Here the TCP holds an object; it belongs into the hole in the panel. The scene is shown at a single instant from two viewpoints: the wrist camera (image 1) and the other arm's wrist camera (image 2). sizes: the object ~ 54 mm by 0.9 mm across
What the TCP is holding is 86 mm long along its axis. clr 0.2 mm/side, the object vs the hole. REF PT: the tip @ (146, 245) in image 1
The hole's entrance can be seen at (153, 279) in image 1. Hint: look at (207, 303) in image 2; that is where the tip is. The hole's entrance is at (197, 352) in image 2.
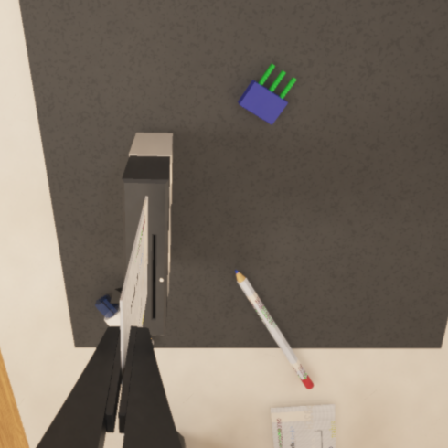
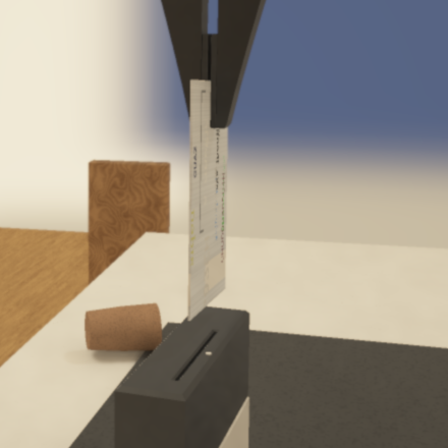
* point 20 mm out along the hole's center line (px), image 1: (151, 302)
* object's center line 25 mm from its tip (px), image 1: (141, 272)
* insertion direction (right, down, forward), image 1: [0.07, -0.38, 0.92]
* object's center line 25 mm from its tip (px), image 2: (208, 240)
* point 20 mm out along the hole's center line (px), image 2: (198, 298)
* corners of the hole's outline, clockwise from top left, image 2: (213, 330), (216, 330), (178, 378), (174, 378)
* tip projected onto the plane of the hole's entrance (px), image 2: (207, 329)
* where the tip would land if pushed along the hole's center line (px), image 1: (148, 235)
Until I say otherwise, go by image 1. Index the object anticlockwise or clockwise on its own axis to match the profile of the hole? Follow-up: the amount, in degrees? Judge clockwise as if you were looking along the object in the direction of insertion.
0°
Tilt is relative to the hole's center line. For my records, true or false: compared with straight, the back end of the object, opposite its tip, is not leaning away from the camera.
True
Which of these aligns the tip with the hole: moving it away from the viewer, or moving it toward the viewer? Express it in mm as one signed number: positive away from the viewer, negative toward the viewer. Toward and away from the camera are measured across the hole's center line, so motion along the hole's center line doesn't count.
+26.3
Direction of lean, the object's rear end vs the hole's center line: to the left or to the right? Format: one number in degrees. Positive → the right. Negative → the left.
-1
